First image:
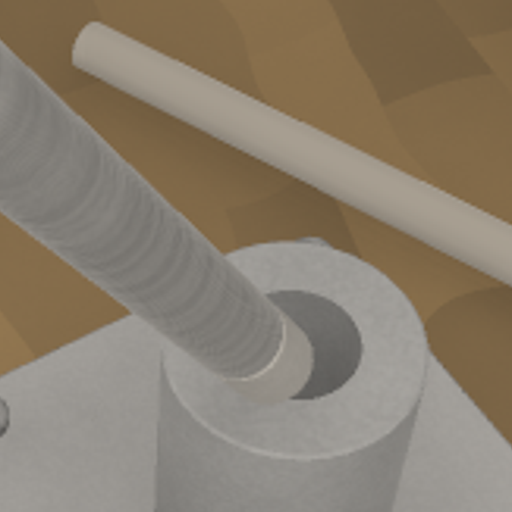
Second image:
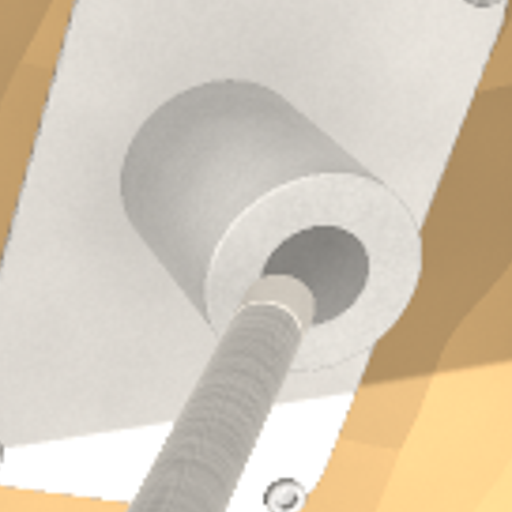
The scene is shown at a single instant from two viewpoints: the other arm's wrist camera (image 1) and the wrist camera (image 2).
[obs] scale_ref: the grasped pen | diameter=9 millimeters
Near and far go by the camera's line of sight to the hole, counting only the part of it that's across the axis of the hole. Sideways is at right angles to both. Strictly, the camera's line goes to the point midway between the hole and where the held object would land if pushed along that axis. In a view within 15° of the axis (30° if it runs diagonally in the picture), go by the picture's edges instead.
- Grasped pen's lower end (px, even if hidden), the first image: (272, 364)
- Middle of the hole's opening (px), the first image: (294, 343)
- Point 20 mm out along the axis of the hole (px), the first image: (311, 226)
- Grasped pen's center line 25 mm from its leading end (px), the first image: (193, 295)
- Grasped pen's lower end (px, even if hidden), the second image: (279, 304)
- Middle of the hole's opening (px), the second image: (314, 276)
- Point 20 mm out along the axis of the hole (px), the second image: (372, 337)
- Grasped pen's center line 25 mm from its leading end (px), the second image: (243, 376)
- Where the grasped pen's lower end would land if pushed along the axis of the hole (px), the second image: (269, 293)
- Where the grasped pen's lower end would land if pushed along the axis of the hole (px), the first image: (270, 385)
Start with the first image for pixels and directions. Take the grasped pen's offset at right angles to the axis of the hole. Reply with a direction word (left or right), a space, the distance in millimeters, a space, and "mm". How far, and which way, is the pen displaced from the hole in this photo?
left 1.9 mm
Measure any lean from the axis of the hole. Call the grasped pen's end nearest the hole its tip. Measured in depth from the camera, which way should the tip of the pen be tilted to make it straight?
Toward the camera
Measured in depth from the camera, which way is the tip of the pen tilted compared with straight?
Away from the camera
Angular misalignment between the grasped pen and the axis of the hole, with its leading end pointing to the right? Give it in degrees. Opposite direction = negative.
18
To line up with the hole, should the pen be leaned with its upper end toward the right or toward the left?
Its upper end should be leaned toward the right.
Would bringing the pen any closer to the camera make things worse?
Yes
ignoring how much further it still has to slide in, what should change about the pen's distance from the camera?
make it farther
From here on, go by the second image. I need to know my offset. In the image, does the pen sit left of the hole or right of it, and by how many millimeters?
Left of it, 5.5 mm
